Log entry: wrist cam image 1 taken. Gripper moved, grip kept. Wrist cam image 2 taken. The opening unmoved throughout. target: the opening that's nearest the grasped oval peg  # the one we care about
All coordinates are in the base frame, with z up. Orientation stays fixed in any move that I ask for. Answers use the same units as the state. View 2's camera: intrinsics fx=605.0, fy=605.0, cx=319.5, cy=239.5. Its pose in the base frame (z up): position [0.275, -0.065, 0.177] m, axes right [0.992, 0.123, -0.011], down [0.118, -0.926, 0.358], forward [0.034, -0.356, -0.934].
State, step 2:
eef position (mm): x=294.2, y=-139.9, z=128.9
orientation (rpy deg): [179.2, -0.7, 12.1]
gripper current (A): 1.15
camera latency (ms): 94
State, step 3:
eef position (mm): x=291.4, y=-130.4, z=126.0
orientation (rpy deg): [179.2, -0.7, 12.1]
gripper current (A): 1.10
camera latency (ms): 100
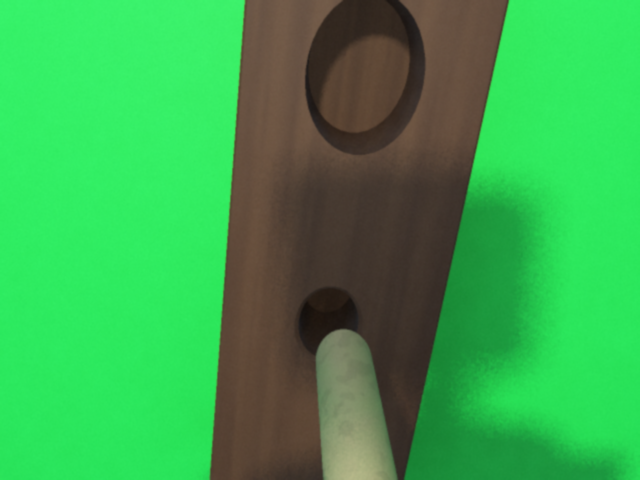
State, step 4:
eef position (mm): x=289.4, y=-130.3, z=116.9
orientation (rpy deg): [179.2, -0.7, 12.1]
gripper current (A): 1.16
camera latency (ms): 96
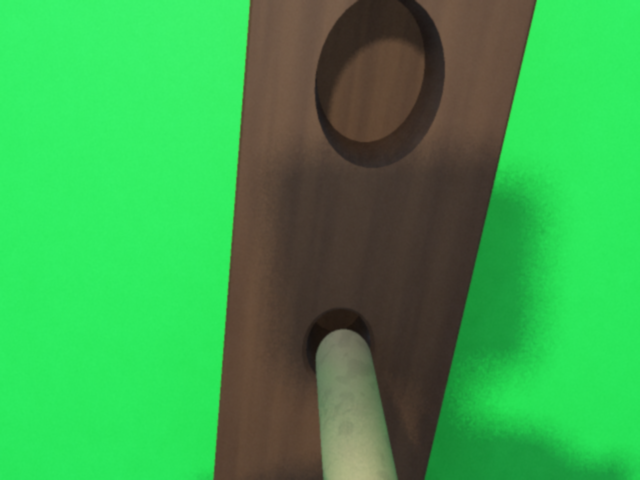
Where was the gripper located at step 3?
x=291.4, y=-130.4, z=126.0
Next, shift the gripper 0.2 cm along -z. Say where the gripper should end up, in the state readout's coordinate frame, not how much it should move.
x=289.4, y=-130.3, z=114.9
